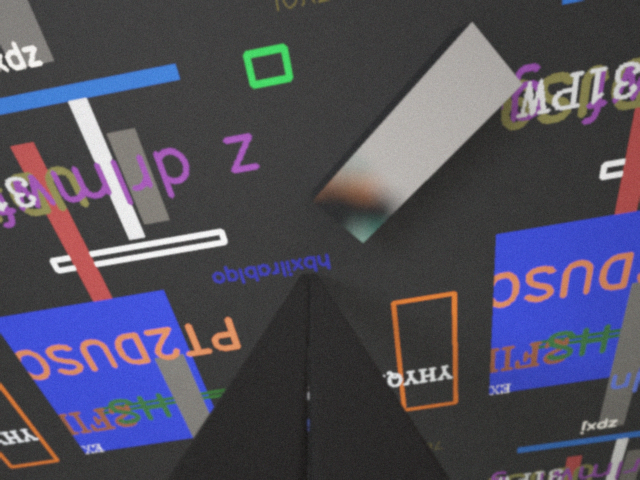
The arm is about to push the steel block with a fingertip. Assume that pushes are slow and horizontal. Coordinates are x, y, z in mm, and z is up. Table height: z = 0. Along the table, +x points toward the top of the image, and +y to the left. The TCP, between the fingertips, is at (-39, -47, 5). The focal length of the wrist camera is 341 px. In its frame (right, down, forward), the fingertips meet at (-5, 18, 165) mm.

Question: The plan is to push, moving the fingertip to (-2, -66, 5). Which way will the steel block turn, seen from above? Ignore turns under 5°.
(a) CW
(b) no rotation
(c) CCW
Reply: b

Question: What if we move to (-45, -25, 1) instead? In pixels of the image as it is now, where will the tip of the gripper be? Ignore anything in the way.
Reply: (263, 283)

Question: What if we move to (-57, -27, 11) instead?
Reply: (268, 315)
